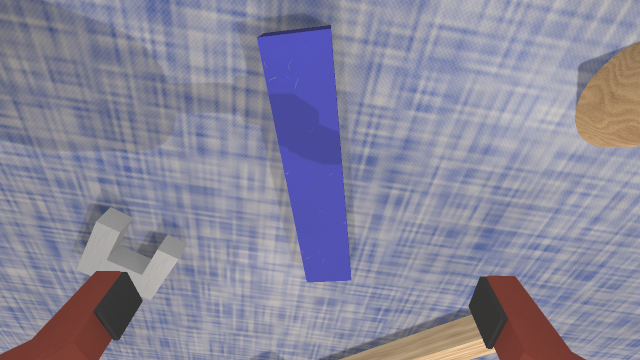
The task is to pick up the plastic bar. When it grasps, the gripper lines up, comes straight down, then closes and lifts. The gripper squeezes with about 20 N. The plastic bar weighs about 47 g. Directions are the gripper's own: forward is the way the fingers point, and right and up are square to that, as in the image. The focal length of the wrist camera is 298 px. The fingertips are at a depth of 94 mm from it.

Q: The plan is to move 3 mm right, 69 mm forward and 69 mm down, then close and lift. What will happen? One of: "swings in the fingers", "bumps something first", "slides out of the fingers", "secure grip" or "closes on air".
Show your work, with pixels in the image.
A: Open fingertips: (238, 266) and (407, 268)
Their height above the table: 6 mm
Way in: clear.
The fingers overlap it by 8 mm from their tips.
Width at the pads: 27 mm
Once gripped, the pads press on it head-on.
Weight: about 47 g
Center of mass: (316, 181), 66 mm horizontally from the middle of where it's gripped
The pads can hold that.
Answer: secure grip

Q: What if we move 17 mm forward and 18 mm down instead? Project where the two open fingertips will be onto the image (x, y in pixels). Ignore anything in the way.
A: (174, 280) and (444, 284)

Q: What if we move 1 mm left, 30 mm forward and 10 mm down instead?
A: (181, 243) and (435, 245)

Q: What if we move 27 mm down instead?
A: (162, 334) and (453, 340)
